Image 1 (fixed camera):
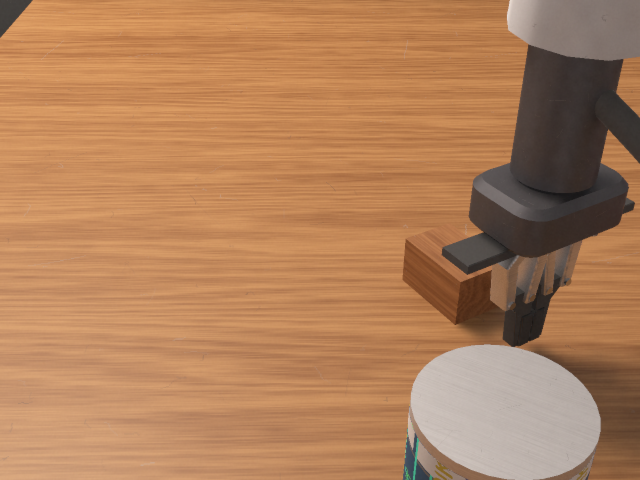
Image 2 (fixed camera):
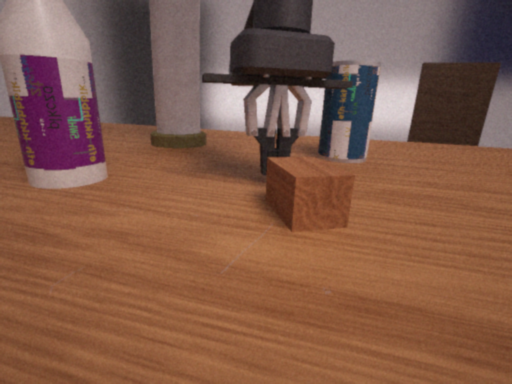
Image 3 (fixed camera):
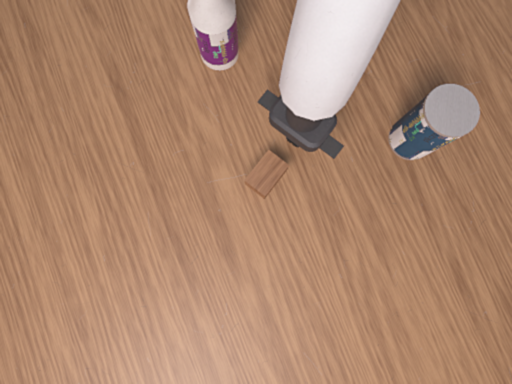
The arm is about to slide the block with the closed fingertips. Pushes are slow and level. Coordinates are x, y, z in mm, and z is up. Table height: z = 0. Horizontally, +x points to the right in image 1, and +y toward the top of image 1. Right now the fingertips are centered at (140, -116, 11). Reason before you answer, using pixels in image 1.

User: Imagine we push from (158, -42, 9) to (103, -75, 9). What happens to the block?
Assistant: Center of mass: (452, 272)
Path: (525, 267) to (451, 297)
Looking along the push, its line passes 13 mm left of the center of mass.
Pushing on the left turns it clockwise.
Answer: It slides, and turns clockwise by about 55° (seen from above).
